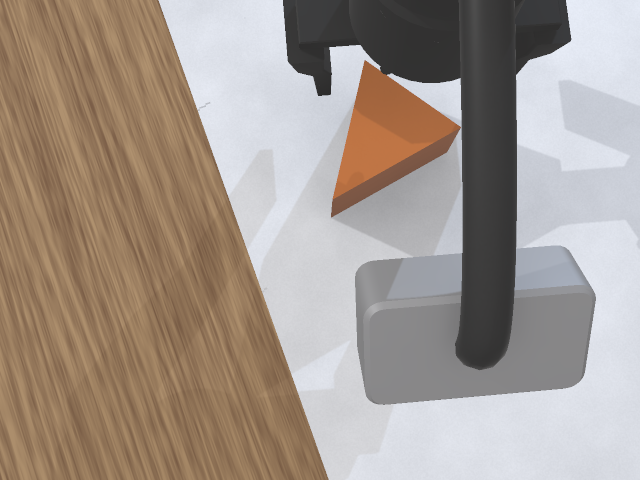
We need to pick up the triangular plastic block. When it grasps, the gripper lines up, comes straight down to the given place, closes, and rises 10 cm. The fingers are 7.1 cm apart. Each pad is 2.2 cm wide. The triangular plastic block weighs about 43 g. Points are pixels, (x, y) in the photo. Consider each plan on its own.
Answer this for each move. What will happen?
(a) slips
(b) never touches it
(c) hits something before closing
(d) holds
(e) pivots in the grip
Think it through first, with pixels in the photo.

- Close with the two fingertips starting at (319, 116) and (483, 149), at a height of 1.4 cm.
Way in: clear.
The fingers overlap it by 2.3 cm from their tips.
Width at the pads: 4.3 cm
Once gripped, the pads press on it head-on.
Weight: about 43 g
Center of mass: (382, 141), 1.0 cm horizontally from the middle of where it's gripped
The pads can hold that.
Answer: d

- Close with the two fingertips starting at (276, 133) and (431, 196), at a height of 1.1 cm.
Way in: clear.
The fingers overlap it by 2.6 cm from their tips.
Width at the pads: 2.9 cm
Once gripped, the pads press on it about 25° from head-on.
Weight: about 43 g
Center of mass: (382, 141), 1.2 cm horizontally from the middle of where it's gripped
The pads can hold that.
Answer: d

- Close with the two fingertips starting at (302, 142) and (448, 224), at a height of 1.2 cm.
Way in: clear.
The fingers overlap it by 2.5 cm from their tips.
Width at the pads: 2.5 cm
Once gripped, the pads press on it about 25° from head-on.
Weight: about 43 g
Center of mass: (382, 141), 1.5 cm horizontally from the middle of where it's gripped
The pads can hold that.
Answer: d

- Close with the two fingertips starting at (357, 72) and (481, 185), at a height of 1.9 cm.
Way in: clear.
The fingers overlap it by 1.8 cm from their tips.
Width at the pads: 4.7 cm
Once gripped, the pads press on it head-on.
Weight: about 43 g
Center of mass: (382, 141), 1.4 cm horizontally from the middle of where it's gripped
The pads can hold that.
Answer: d
